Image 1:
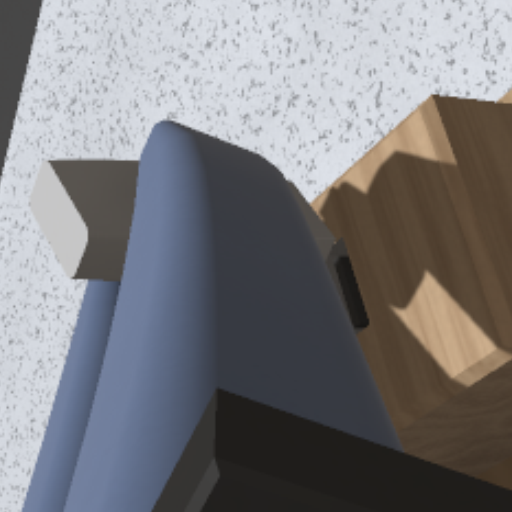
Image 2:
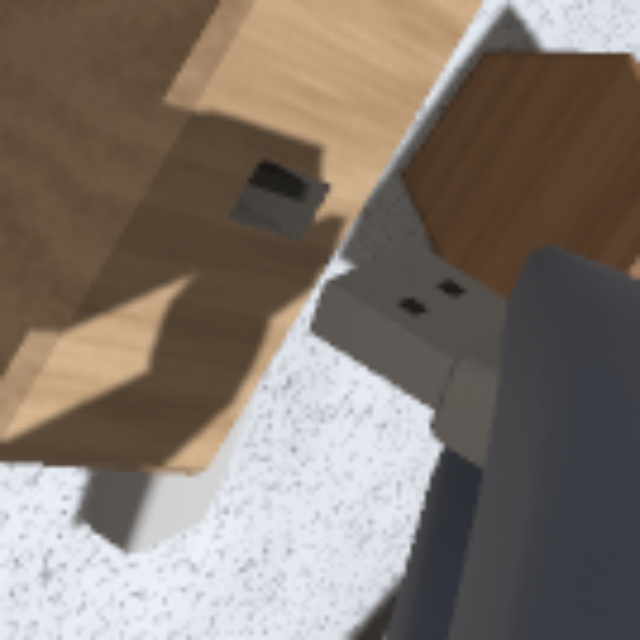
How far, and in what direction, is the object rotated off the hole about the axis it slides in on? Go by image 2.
23 degrees counterclockwise

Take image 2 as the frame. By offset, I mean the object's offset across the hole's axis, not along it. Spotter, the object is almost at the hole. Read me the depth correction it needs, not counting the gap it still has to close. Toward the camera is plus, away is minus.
+7.9 mm

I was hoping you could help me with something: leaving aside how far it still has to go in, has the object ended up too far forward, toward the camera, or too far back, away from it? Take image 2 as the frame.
back

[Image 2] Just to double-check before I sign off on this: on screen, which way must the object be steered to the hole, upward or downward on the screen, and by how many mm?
Upward, 1.9 mm

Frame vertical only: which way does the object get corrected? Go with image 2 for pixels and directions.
Toward the top
